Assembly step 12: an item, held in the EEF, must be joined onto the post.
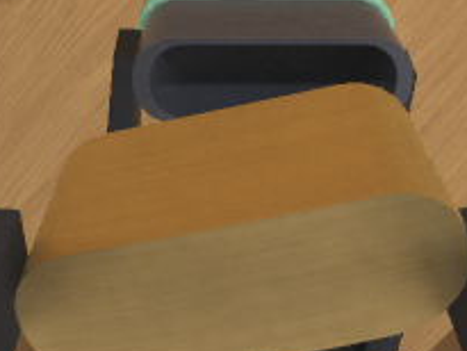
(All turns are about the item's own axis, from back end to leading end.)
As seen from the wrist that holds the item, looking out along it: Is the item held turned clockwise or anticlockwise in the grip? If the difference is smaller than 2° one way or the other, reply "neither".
Anticlockwise
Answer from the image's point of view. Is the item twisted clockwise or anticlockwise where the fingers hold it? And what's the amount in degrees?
13° anticlockwise
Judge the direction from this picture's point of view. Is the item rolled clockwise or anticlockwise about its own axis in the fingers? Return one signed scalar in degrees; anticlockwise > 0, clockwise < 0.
13
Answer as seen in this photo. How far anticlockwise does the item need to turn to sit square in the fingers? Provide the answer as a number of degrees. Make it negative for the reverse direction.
-13
